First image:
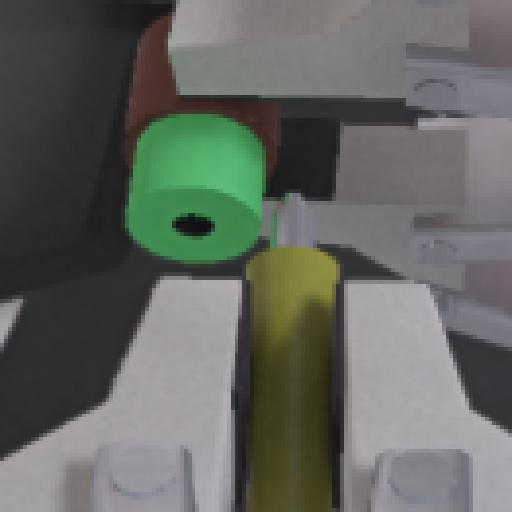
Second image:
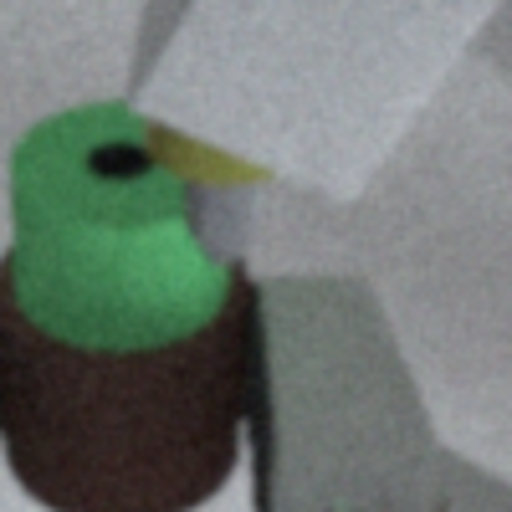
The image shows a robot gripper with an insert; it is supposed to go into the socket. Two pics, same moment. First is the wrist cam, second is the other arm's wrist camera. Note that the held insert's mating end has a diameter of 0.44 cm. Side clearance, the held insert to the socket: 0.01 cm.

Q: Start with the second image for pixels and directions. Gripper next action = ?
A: Shift the insert 6 mm to the left and 11 mm further from the camera. Then guide it straight in.
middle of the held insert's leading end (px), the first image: (293, 198)
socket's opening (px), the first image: (193, 225)
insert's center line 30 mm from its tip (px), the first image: (291, 491)
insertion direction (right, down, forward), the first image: [0.02, -0.75, 0.66]
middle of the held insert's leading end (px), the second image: (221, 256)
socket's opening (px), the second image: (120, 160)
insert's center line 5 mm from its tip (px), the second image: (222, 187)
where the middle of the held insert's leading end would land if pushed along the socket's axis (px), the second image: (220, 273)
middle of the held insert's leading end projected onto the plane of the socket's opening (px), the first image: (293, 188)

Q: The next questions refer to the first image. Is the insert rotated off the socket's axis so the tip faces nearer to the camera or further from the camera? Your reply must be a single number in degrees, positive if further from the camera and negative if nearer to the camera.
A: 0

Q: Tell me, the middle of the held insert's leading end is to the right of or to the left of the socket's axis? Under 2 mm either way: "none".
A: right

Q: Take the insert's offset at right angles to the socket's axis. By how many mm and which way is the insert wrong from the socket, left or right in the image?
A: 10 mm right
